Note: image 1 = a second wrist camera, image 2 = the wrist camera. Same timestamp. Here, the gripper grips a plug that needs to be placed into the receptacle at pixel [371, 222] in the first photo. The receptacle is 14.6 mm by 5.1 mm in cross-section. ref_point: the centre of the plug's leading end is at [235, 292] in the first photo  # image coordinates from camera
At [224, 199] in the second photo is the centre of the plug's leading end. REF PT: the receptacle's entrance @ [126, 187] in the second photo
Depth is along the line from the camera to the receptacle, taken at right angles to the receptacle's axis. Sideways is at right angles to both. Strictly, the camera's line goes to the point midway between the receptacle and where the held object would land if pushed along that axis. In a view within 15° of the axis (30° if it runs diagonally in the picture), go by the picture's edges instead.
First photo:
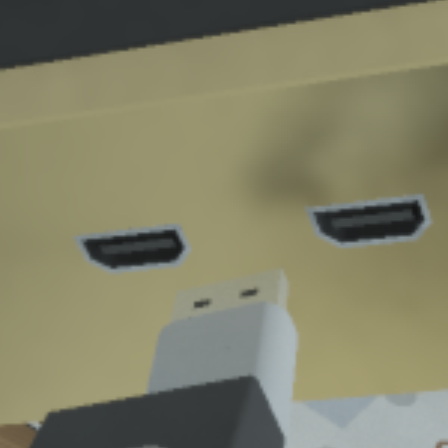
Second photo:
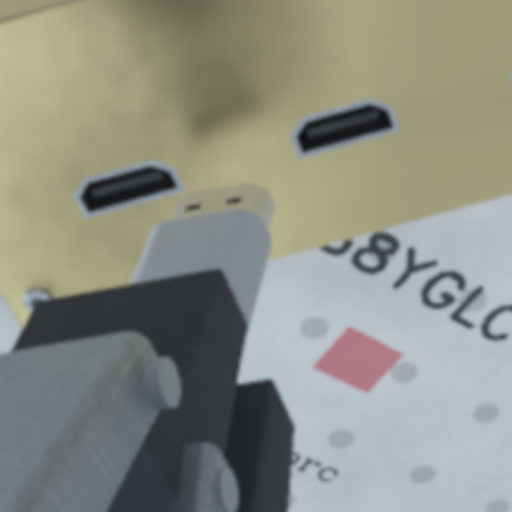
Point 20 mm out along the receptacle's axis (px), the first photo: [335, 317]
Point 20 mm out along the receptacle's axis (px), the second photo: [117, 265]
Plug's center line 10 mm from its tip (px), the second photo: [210, 241]
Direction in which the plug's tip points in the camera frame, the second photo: [0.06, -0.69, 0.73]
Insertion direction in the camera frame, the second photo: [-0.14, -0.66, 0.74]
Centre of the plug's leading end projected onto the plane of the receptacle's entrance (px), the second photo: [224, 156]
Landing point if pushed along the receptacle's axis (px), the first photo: [260, 239]
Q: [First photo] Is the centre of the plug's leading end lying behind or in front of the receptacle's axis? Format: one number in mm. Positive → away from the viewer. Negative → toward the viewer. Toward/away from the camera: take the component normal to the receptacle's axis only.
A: 10.2
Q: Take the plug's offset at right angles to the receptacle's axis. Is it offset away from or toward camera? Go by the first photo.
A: Away
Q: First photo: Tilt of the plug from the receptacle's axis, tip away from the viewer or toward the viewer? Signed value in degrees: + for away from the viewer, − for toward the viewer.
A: 6
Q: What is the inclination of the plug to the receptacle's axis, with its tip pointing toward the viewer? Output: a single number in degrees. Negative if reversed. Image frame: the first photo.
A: -6
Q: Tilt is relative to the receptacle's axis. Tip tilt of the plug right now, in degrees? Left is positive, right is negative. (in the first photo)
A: +10°
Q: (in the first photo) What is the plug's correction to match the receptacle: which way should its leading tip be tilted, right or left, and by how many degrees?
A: Right, 10 degrees
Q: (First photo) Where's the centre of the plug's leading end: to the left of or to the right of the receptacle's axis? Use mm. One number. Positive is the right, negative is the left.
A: -12.3
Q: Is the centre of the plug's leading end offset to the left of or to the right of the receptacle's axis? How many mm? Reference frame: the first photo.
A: Left, 12.3 mm
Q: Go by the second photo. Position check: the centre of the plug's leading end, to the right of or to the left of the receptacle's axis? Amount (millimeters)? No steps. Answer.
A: Right, 14.3 mm
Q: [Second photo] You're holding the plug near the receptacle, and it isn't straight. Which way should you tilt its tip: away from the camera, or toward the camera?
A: away
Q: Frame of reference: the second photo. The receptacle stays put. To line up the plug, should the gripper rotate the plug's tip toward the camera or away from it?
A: Rotate the tip 4° away from the camera.
